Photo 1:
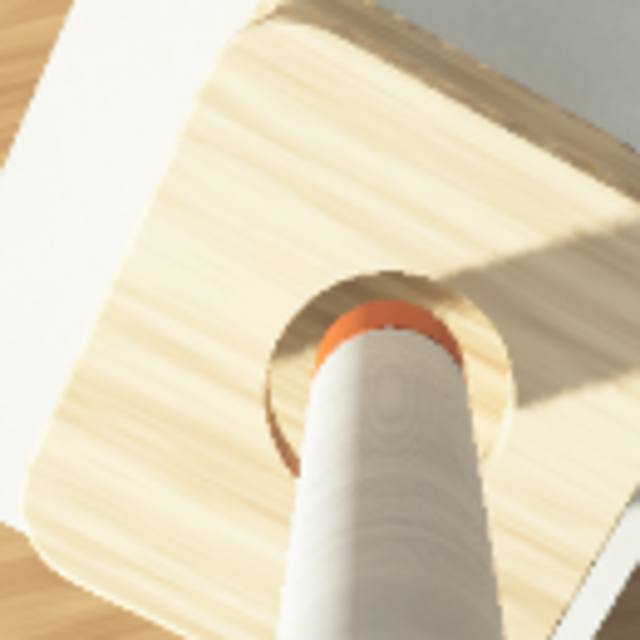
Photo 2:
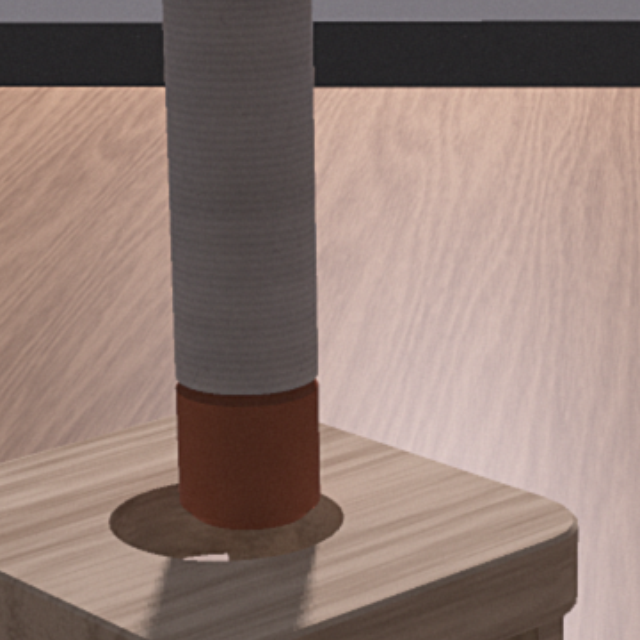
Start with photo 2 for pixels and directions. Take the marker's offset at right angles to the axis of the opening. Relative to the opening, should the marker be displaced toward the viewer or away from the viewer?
Away from the viewer

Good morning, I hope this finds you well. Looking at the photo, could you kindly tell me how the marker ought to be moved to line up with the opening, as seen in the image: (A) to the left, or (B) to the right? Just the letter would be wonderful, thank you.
A
